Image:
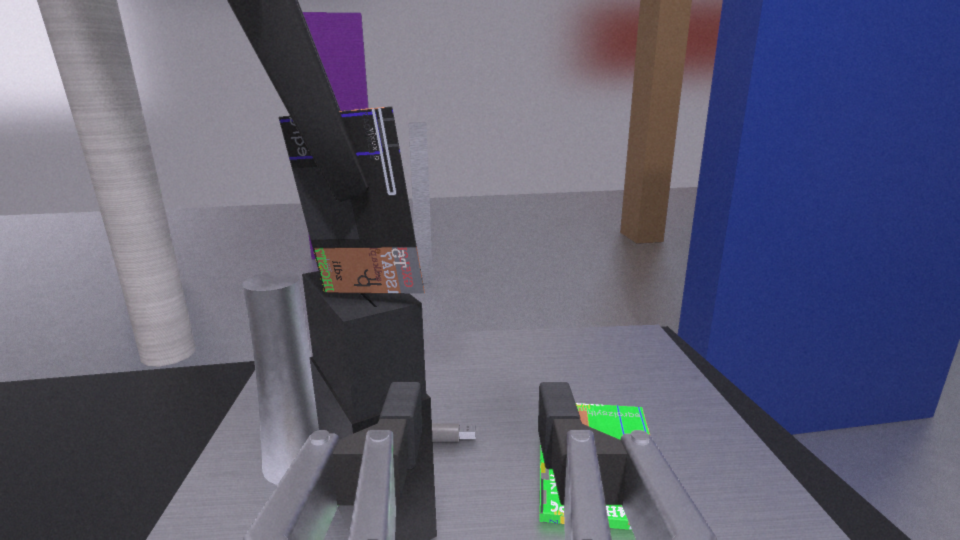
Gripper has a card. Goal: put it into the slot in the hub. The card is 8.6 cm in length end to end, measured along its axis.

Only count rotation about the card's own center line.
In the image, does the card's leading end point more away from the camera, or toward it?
Away
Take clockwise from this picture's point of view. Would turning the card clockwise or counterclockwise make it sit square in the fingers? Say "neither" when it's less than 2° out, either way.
Counterclockwise
